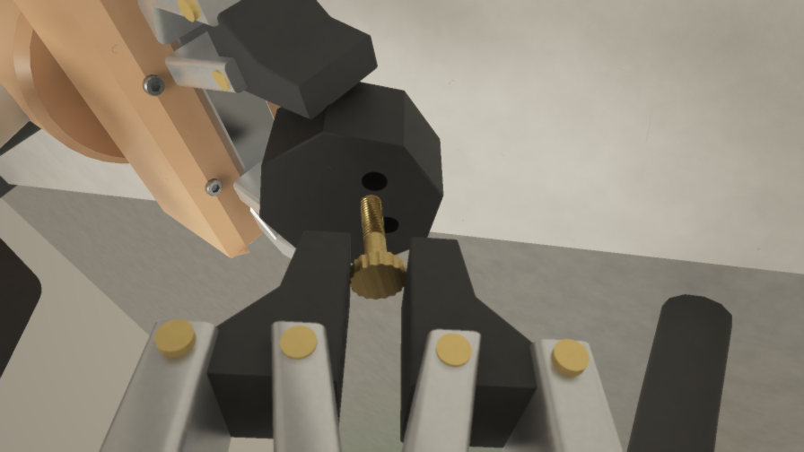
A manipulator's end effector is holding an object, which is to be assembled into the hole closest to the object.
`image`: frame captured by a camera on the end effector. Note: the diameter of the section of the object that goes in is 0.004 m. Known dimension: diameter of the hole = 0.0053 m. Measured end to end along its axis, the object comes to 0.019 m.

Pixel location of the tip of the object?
(370, 201)
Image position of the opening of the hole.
(374, 181)
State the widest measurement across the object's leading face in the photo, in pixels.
21 px
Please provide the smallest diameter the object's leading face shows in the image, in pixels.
15 px
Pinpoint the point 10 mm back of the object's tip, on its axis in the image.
(374, 240)
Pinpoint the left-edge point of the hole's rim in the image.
(361, 180)
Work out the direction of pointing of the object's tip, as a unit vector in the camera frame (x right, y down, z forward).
[-0.11, -0.72, 0.69]
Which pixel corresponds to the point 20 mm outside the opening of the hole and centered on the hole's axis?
(369, 258)
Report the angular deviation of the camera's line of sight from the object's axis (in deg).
44°
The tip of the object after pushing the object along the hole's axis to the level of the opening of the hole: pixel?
(372, 177)
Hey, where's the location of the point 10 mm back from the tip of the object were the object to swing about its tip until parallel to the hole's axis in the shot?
(367, 241)
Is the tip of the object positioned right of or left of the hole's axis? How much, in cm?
left, 0.05 cm
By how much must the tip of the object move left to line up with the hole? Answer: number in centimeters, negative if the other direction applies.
-0.05
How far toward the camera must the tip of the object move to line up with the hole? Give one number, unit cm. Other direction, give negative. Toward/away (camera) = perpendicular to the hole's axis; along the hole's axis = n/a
-0.11
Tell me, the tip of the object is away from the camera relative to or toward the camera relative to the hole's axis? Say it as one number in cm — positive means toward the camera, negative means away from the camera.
0.11
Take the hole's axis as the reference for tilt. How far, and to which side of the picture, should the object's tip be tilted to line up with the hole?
7° to the right
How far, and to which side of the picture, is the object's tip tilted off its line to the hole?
7° to the left
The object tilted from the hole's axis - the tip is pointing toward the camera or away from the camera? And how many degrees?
away, 2°
